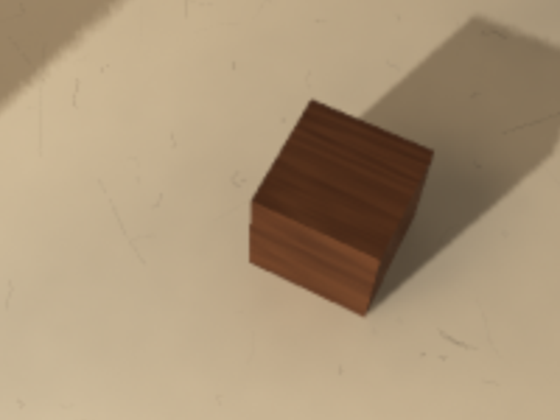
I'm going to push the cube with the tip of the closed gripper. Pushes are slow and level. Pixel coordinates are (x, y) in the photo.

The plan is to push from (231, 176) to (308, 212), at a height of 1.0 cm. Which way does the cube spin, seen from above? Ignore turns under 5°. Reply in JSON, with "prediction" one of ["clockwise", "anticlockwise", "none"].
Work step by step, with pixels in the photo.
In the photo, it goes mostly right.
The center of mass is at (338, 208). Projected to the push's height, it's at (335, 223).
The push's line passes through the center of mass.
Pushing right, through the center of mass, slides it with almost no turn.
Answer: {"prediction": "none"}
